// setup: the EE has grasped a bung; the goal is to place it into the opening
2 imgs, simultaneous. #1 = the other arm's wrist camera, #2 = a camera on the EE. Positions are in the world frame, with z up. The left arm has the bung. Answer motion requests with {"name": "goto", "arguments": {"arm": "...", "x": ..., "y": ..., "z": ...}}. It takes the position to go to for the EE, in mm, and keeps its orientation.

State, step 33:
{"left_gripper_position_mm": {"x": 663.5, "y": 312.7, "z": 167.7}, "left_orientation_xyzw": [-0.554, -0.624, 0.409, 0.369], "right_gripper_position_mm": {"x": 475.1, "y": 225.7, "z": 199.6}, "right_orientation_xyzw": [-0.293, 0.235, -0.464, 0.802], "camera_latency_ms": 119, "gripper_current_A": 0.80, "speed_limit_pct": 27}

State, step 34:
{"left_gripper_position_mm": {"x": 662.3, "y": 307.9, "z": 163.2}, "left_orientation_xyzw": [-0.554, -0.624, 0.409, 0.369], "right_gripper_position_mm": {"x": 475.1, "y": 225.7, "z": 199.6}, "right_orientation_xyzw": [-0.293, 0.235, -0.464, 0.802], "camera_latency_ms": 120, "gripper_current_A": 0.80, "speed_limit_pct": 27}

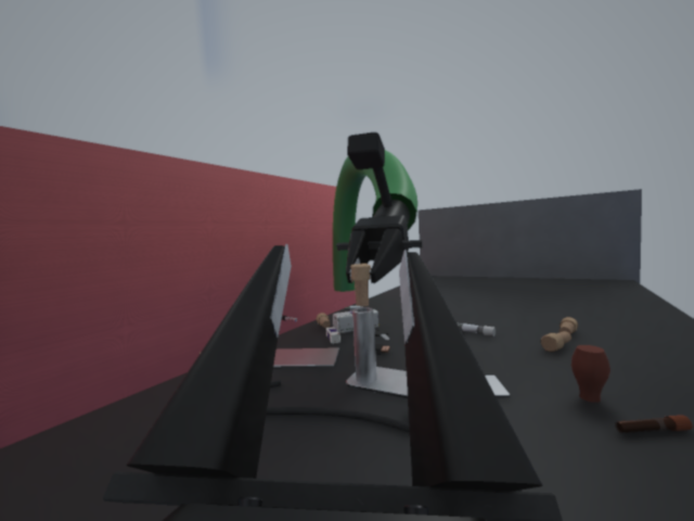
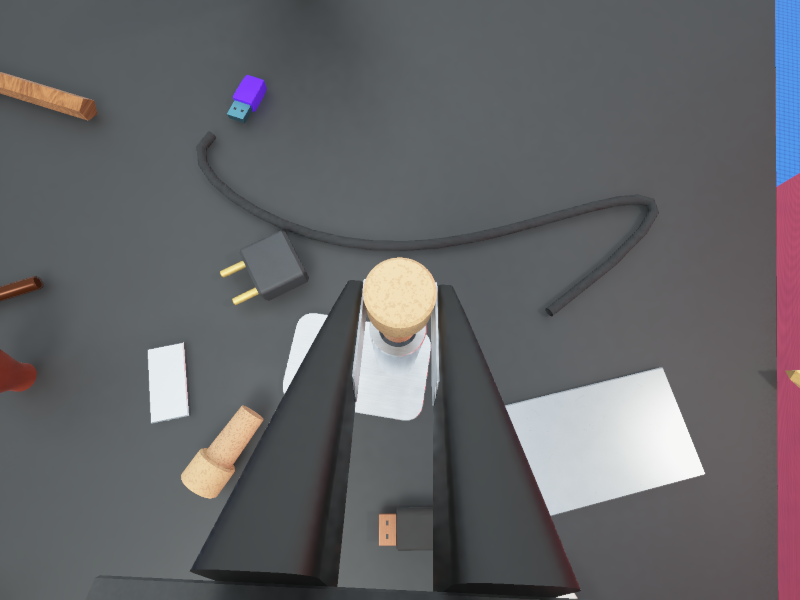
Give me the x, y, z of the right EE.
{"x": 475.1, "y": 225.7, "z": 199.6}

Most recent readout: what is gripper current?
0.80 A
